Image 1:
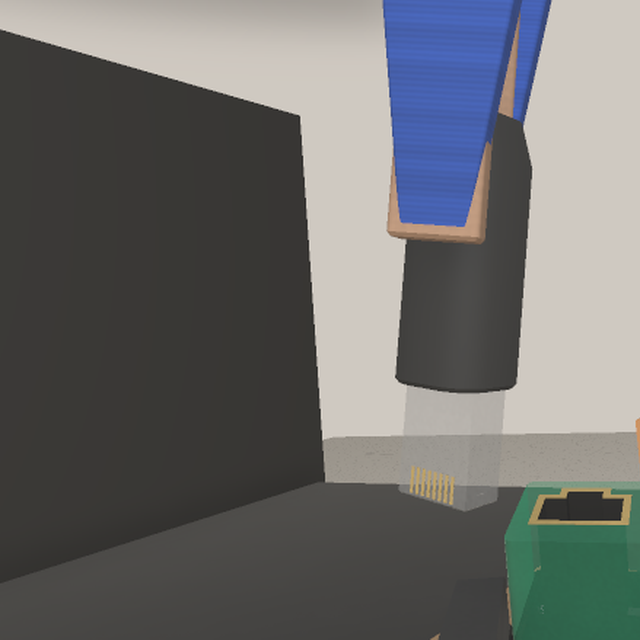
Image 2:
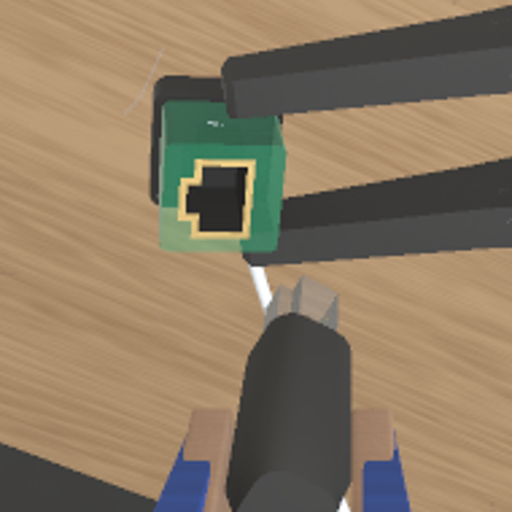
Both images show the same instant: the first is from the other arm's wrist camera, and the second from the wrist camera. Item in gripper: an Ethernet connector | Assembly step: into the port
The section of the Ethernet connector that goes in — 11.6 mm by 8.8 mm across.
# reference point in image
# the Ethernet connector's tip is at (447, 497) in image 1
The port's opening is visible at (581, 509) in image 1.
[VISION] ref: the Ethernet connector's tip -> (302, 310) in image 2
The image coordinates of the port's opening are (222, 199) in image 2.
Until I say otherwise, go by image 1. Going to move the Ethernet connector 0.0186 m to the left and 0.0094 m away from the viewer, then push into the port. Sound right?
No. That move goes the wrong way. Swing the Ethernet connector's back end 9° to the left and 9° toward the viewer, pivoting on its tip. Turn it 25° anticlockwise, as seen from its back end. Move the Ethernet connector 0.0186 m to the right and 0.0094 m away from the viewer. Then slide it straight in.

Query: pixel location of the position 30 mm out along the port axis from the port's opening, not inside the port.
(567, 312)

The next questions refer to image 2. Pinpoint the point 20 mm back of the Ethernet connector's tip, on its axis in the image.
(297, 376)

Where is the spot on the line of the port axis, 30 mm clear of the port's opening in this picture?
(237, 309)

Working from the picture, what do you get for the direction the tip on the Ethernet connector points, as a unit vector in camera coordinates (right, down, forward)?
[0.00, -0.31, 0.95]

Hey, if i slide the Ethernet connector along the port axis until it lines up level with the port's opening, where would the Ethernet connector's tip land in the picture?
(296, 281)

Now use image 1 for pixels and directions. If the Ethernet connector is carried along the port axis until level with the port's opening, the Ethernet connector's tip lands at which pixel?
(453, 555)

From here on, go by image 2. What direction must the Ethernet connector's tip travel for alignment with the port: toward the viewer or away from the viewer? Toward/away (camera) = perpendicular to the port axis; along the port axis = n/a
Toward
